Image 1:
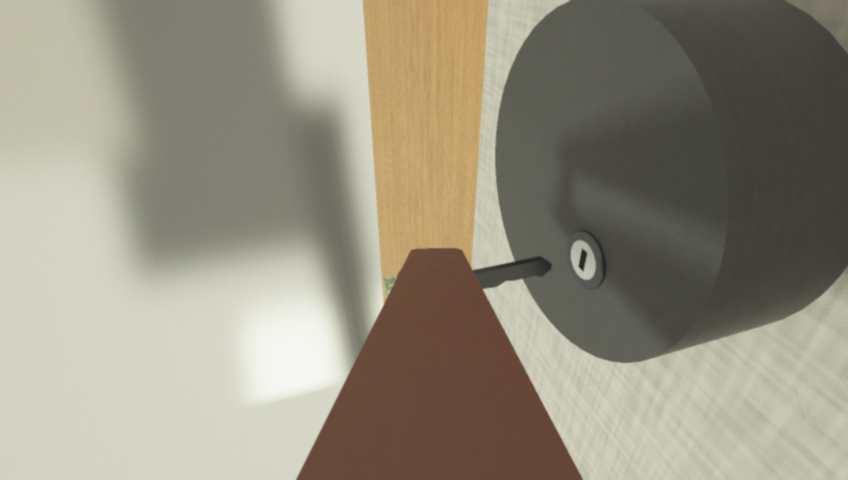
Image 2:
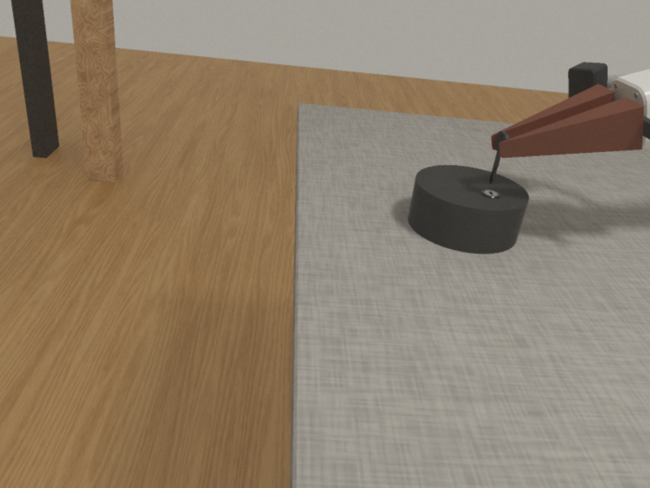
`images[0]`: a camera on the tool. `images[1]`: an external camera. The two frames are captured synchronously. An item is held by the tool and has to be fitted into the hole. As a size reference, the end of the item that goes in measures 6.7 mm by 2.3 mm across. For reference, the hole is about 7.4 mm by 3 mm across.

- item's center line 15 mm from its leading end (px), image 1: (506, 273)
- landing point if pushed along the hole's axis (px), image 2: (488, 193)
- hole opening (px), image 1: (582, 260)
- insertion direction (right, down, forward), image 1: [0.95, -0.17, 0.26]

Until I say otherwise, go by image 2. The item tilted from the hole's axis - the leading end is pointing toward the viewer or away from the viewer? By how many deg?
0 deg
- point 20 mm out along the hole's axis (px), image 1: (526, 272)
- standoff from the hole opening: 10.2 mm

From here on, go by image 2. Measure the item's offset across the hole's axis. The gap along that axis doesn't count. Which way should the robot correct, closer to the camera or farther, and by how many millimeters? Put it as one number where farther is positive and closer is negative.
+2.3 mm

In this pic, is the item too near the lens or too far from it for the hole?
Too near
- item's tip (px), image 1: (549, 264)
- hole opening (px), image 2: (490, 193)
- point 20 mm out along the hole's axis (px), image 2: (496, 173)
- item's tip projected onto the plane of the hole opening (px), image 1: (577, 258)

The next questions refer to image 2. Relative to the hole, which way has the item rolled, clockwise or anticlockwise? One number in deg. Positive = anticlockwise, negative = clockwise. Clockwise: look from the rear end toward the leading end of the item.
2

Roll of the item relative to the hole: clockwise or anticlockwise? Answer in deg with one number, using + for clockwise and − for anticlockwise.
-2

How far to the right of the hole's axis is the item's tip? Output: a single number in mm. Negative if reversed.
-2.0

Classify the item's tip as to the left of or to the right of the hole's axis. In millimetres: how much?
2.0 mm left
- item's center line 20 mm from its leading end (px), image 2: (496, 163)
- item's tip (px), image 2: (491, 183)

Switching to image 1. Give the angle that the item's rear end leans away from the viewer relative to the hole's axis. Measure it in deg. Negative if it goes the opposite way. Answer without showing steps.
0
